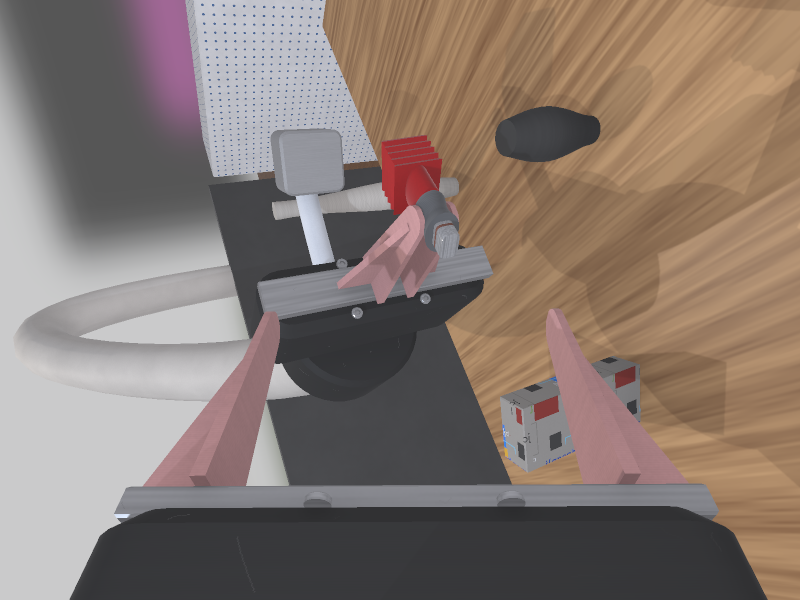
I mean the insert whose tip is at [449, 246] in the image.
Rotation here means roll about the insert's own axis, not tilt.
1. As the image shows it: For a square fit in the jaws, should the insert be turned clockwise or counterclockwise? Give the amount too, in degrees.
Clockwise, 10°
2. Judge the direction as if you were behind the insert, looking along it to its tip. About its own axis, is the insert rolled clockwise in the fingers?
Yes
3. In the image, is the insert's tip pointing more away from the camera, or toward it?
Toward
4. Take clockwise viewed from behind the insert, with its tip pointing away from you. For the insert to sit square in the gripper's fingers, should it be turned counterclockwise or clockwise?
Counterclockwise
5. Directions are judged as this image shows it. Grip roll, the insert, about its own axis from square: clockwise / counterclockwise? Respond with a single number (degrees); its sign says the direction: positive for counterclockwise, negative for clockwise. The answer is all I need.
10
